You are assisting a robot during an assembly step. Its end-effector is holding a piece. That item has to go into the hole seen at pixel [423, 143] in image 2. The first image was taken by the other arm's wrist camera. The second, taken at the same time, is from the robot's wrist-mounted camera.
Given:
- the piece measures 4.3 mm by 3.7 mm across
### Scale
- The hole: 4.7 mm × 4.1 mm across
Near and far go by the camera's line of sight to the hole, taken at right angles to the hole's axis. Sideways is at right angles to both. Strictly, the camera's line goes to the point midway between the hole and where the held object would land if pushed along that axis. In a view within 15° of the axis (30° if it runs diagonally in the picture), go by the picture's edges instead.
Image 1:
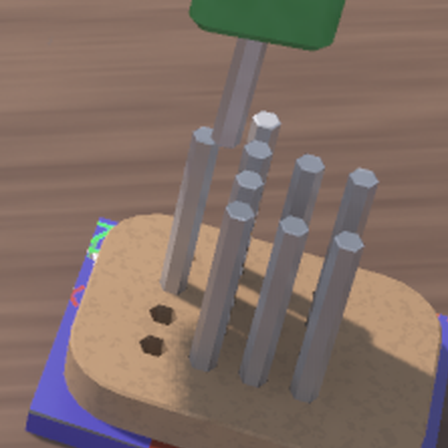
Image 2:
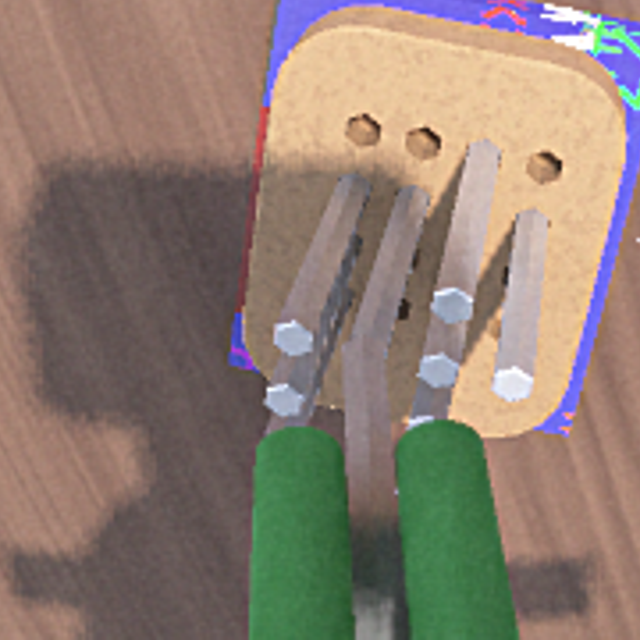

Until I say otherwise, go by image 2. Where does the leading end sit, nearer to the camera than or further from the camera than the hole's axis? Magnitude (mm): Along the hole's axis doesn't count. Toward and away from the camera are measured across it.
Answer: Further, 3.1 mm

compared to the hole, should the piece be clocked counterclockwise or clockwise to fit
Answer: clockwise

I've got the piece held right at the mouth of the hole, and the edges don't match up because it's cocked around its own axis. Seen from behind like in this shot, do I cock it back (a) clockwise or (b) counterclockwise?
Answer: a

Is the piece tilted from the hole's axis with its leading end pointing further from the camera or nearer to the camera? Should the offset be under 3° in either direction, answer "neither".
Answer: neither

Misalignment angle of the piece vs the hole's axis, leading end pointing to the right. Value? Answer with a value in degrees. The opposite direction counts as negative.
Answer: -12
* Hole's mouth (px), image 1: (163, 314)
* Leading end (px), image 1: (224, 141)
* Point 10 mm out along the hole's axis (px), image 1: (172, 272)
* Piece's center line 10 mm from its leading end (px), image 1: (240, 85)
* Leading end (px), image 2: (363, 351)
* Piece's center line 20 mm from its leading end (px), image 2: (373, 499)
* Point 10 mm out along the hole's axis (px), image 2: (411, 181)
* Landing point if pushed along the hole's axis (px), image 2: (420, 167)
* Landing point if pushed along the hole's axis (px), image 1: (182, 320)

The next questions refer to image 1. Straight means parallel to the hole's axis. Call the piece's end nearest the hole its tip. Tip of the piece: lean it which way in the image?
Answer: Right

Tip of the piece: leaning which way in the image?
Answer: Left
